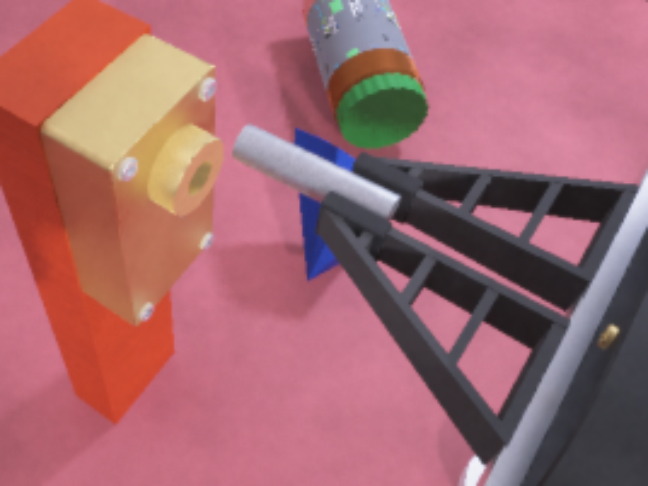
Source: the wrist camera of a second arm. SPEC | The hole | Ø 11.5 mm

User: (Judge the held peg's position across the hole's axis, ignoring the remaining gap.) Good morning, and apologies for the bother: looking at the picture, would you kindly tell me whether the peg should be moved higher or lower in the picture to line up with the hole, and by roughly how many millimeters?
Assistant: Lower, by 14.6 mm

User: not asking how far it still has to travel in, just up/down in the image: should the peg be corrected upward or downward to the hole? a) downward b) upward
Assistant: a

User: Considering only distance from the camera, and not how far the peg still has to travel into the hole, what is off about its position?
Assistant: It is too close to the camera
